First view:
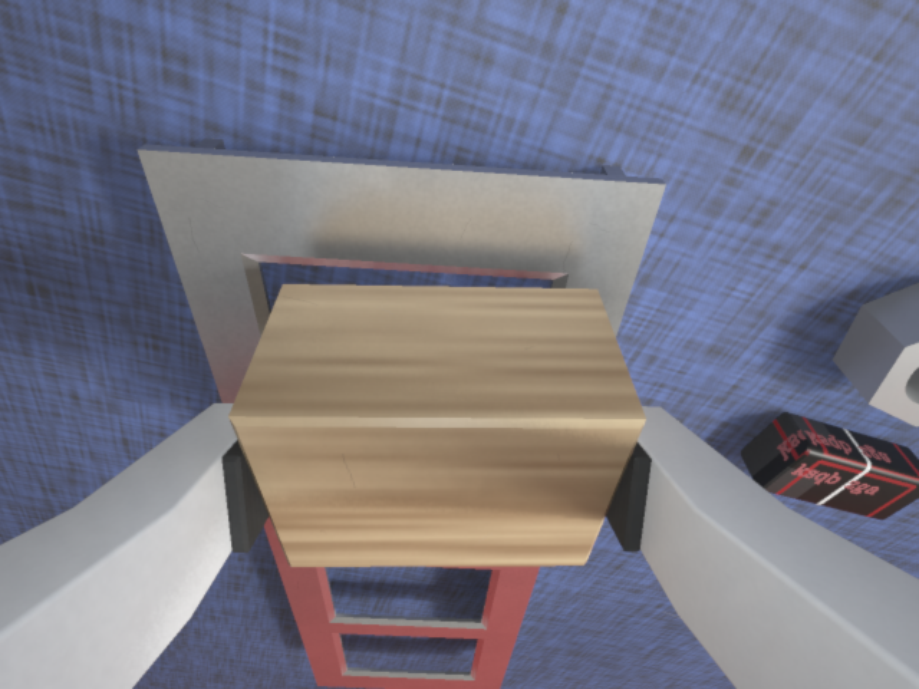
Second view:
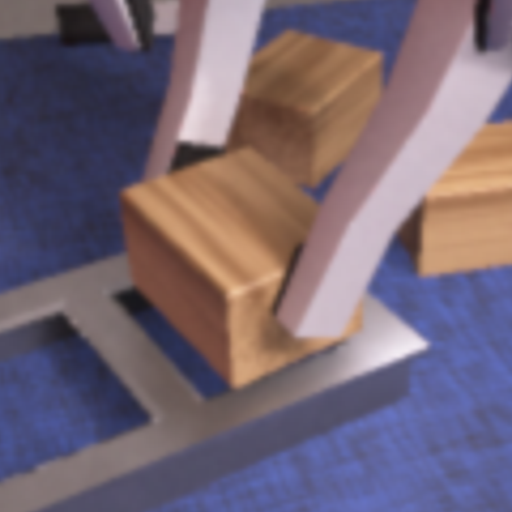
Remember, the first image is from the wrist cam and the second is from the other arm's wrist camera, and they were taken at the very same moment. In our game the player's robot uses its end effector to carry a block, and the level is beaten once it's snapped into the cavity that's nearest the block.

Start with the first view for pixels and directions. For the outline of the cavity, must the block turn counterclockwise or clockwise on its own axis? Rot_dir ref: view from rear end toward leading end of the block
Clockwise
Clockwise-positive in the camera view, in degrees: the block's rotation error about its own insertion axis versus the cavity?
-2°
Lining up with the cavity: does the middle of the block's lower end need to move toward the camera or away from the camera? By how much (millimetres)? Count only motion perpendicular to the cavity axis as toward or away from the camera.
Away, 3.4 mm
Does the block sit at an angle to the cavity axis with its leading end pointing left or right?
Left
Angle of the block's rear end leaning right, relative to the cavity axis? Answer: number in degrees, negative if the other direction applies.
2
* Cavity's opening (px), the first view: [406, 359]
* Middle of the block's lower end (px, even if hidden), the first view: [440, 367]
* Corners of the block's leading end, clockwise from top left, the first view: [290, 285], [590, 290], [555, 430], [322, 429]
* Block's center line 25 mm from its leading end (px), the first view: [439, 496]
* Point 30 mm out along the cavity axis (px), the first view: [386, 503]
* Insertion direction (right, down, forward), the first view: [0.01, -0.64, 0.77]
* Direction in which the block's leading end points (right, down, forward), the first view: [-0.02, -0.66, 0.75]
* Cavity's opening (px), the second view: [222, 315]
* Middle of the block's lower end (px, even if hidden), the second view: [245, 307]
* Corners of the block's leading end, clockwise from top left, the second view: [136, 284], [253, 238], [357, 332], [235, 388]
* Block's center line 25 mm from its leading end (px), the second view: [239, 220]
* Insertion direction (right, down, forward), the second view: [-0.05, 0.75, 0.66]
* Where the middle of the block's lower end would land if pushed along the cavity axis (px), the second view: [246, 324]
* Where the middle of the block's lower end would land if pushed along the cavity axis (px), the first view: [442, 348]
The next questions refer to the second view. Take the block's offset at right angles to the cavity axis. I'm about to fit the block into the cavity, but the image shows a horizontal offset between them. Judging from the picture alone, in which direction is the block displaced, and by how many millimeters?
Right, 5.6 mm.
